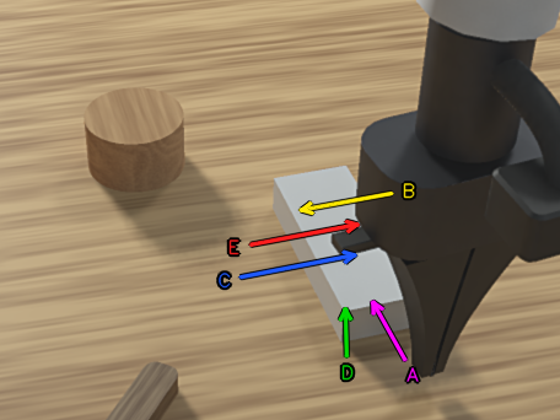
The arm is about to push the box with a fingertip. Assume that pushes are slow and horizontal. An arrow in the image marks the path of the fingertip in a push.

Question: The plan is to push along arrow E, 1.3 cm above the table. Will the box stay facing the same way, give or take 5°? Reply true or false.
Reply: false
